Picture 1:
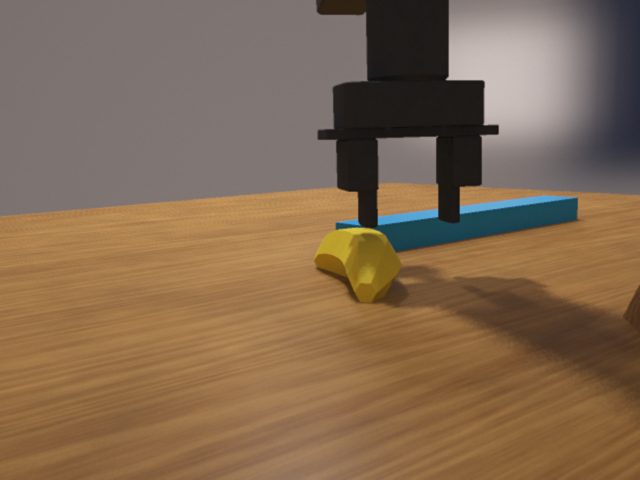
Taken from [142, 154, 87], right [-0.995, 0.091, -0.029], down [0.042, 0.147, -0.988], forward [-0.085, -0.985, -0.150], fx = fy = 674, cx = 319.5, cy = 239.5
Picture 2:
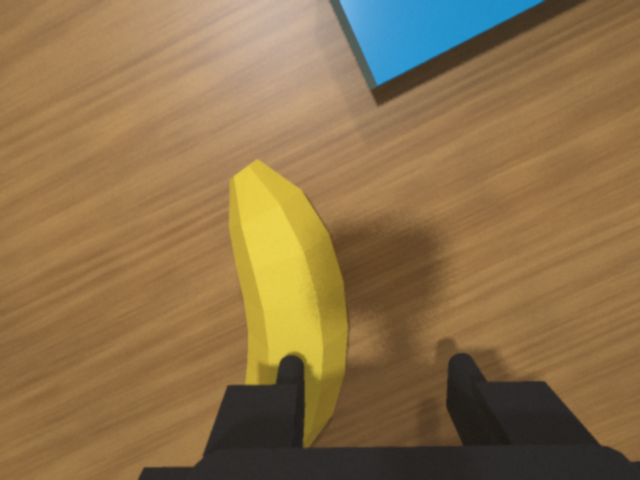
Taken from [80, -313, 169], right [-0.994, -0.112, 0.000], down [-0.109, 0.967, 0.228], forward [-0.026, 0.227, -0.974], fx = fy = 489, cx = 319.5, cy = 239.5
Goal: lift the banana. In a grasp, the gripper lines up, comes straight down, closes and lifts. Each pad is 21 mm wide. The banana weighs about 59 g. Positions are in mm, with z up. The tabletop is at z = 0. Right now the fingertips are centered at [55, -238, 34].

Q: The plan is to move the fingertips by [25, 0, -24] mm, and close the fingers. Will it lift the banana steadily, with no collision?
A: Yes.

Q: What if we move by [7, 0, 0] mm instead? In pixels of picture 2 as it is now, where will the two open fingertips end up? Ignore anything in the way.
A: [283, 382] and [424, 381]
